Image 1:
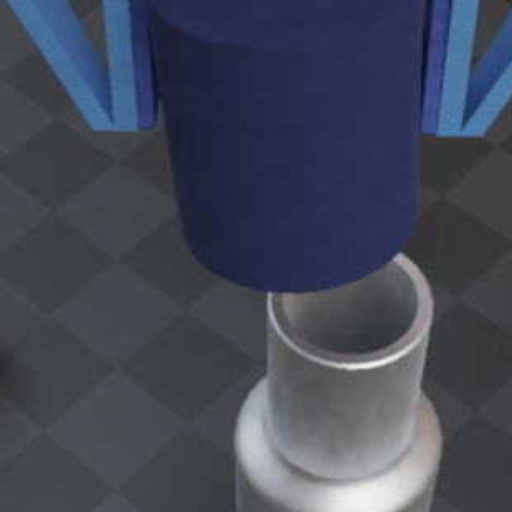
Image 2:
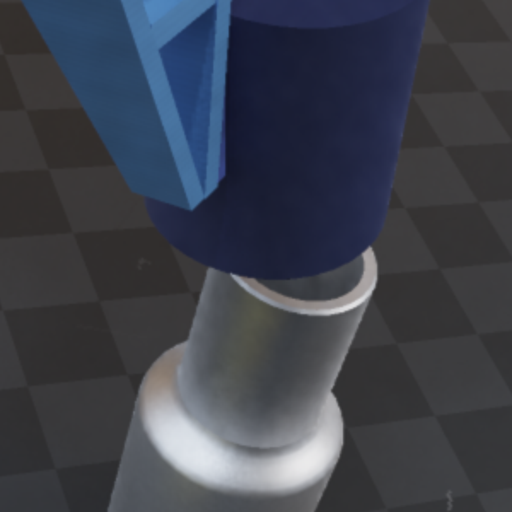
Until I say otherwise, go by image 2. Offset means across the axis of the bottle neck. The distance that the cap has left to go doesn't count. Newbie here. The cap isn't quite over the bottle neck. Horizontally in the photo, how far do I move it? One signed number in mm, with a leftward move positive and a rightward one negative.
-4.2 mm

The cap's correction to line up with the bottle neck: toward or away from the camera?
Away

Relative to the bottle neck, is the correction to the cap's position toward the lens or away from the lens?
Away from the lens

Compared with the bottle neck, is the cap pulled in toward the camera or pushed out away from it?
Pulled in

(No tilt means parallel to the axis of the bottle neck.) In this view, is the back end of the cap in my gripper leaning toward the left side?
Yes

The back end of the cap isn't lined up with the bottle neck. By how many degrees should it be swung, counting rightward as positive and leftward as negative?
+9°
